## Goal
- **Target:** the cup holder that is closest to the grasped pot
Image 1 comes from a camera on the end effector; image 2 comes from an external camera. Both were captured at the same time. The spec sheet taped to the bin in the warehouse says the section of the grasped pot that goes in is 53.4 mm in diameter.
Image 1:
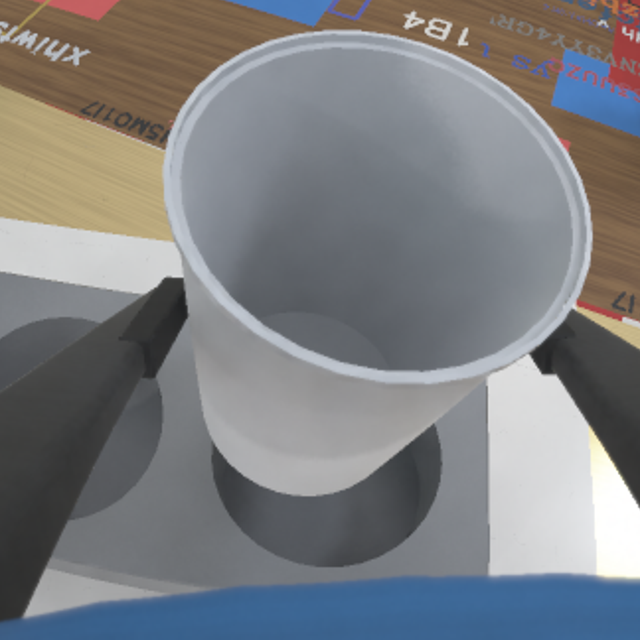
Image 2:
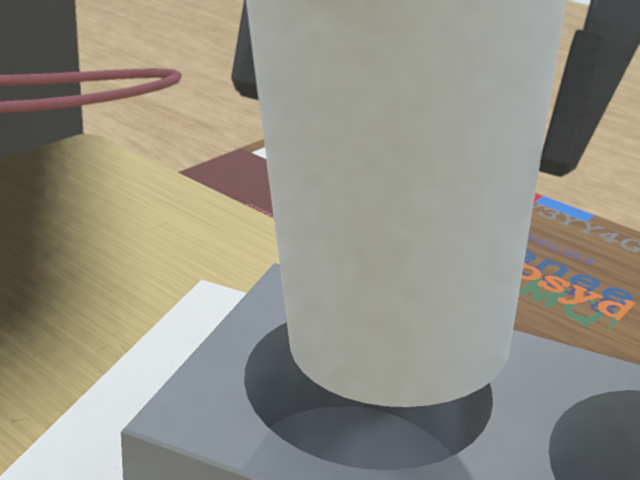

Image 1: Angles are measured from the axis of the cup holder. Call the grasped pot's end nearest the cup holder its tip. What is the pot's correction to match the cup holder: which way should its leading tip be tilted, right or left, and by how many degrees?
Right, 6.4 degrees

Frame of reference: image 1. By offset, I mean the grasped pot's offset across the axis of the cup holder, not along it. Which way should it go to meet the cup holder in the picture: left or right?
Right

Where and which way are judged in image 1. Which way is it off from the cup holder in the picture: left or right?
Left

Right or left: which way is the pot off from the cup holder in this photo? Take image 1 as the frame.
It's off to the left.

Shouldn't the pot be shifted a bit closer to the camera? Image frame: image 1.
Yes

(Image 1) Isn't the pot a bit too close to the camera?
No

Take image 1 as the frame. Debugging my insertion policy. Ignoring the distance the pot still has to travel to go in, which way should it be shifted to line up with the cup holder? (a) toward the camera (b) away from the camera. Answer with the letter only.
a
